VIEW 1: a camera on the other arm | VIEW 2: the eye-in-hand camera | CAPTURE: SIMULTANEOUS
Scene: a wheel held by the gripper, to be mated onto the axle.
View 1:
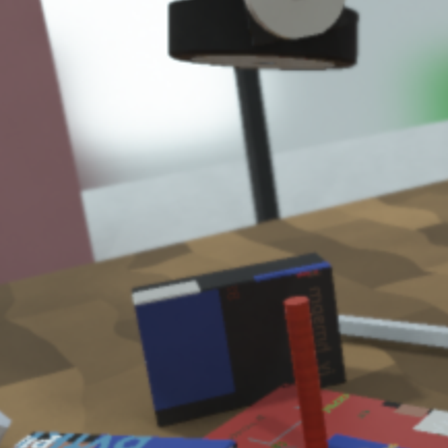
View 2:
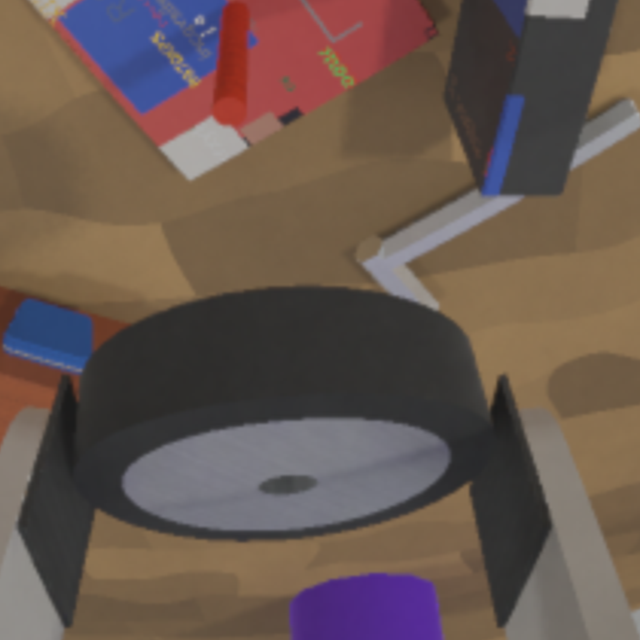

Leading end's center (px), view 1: (263, 62)
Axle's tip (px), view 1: (296, 300)
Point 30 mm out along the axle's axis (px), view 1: (278, 175)
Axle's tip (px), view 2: (229, 112)
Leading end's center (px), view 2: (278, 390)
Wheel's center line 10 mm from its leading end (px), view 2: (286, 472)
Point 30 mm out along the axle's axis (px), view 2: (222, 232)
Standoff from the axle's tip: 54.7 mm
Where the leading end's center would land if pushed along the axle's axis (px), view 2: (271, 122)
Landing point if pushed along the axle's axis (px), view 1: (295, 291)
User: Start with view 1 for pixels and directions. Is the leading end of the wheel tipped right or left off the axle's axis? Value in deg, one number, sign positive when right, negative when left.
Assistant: -9
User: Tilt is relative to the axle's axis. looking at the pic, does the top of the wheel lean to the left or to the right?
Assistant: right
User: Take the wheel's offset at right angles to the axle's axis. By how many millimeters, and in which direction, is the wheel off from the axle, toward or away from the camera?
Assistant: 7.2 mm away from the camera
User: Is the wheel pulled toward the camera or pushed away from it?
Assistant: pushed
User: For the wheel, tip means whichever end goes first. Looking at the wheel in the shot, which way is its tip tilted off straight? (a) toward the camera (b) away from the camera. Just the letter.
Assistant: a
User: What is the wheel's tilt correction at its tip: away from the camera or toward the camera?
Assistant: The tip needs 6° away from the camera.
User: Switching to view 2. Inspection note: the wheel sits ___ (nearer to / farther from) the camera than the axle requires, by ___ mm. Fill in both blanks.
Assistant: Farther from, 1.8 mm
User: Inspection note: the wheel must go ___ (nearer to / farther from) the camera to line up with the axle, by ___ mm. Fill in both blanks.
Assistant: Nearer to, 1.8 mm
